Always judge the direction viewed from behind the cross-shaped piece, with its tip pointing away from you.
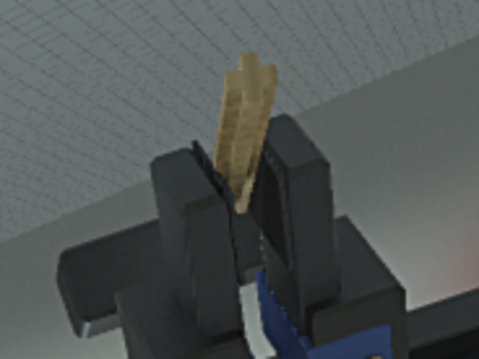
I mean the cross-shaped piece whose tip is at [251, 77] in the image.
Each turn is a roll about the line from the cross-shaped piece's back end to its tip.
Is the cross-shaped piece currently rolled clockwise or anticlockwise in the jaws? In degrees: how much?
12° anticlockwise
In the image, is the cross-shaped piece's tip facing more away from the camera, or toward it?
Toward
